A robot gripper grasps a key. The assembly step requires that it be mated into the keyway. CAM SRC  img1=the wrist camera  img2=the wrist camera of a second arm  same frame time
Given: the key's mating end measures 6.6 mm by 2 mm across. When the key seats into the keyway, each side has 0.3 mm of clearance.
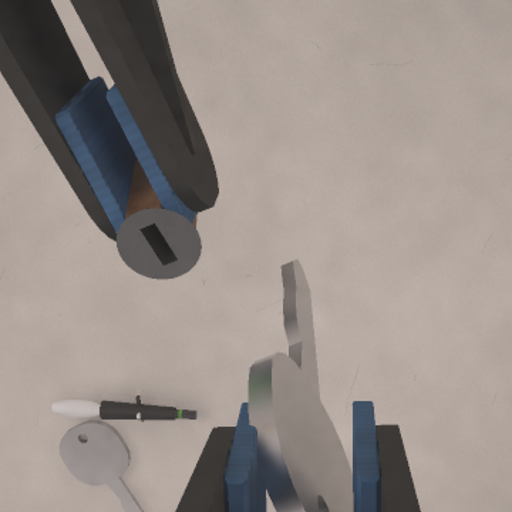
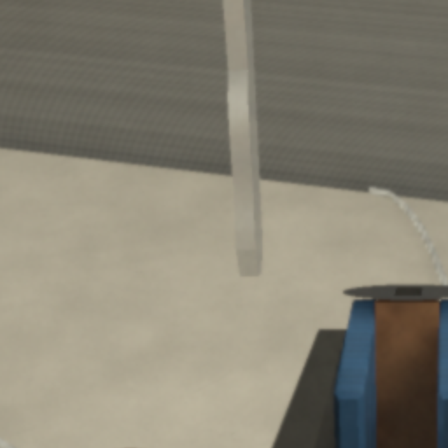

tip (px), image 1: [294, 266]
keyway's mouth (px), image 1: [159, 244]
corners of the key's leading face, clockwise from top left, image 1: [285, 263], [297, 258], [303, 268], [291, 273]
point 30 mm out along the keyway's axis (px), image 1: [142, 377]
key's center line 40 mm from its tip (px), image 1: [307, 448]
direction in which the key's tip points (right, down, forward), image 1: [-0.07, -0.68, 0.73]
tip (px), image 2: [250, 275]
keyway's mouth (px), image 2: [408, 291]
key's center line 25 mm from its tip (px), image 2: [238, 30]
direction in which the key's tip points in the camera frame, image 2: [0.03, 0.99, 0.15]
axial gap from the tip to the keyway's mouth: 0.4 mm
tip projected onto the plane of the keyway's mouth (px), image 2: [250, 279]
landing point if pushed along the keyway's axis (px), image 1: [294, 264]
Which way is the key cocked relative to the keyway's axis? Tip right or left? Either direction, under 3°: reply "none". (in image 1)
none
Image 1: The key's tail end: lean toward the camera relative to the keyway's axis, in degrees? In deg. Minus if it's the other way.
1
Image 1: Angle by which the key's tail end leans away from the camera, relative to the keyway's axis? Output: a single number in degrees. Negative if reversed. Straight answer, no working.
-1
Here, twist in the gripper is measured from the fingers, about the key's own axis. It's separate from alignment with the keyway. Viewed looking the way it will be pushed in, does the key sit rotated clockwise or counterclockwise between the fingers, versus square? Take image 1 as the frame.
counterclockwise
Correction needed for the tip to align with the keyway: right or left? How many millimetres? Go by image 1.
left, 20.4 mm
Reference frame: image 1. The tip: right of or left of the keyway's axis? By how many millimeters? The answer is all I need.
right, 20.4 mm
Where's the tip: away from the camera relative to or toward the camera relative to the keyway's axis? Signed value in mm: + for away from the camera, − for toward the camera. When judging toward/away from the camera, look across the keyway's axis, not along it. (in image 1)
2.2
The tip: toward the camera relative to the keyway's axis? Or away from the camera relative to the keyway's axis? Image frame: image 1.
away
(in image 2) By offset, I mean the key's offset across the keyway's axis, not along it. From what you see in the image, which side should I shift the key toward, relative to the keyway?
The right
